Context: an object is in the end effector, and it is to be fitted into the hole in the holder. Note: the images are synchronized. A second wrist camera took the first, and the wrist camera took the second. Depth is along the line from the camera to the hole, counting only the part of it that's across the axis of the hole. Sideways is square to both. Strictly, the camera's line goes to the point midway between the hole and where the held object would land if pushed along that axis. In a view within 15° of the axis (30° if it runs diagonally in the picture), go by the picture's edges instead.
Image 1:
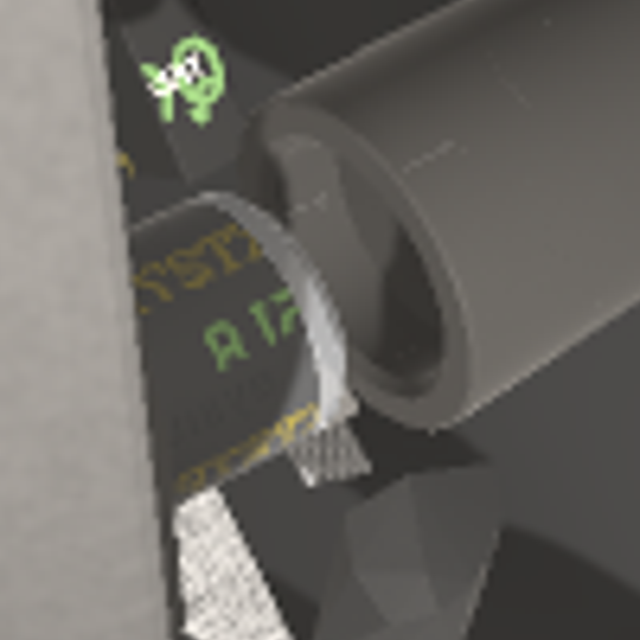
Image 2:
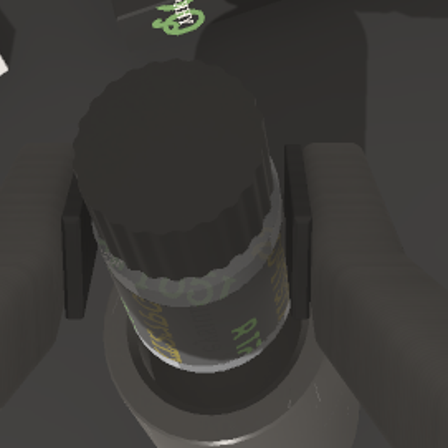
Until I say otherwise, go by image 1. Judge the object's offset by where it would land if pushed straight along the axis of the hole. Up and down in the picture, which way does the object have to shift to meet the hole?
Down
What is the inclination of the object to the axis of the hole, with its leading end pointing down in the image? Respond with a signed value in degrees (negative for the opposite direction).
3.3
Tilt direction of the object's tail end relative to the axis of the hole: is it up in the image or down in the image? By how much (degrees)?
Up, 3.3°
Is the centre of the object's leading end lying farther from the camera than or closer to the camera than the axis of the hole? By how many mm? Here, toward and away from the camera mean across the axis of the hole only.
Closer, 0.6 mm
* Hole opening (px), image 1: [347, 269]
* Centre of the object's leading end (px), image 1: [276, 303]
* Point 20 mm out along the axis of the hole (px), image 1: [184, 366]
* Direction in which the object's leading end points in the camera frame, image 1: [0.85, -0.44, 0.29]
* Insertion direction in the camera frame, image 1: [0.83, -0.50, 0.24]
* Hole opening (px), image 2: [216, 312]
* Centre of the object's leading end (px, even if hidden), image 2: [211, 288]
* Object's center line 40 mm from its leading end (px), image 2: [170, 148]
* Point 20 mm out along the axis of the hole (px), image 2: [189, 254]
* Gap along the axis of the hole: 8.8 mm
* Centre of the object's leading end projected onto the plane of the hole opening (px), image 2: [222, 312]
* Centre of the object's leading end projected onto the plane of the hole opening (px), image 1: [346, 262]
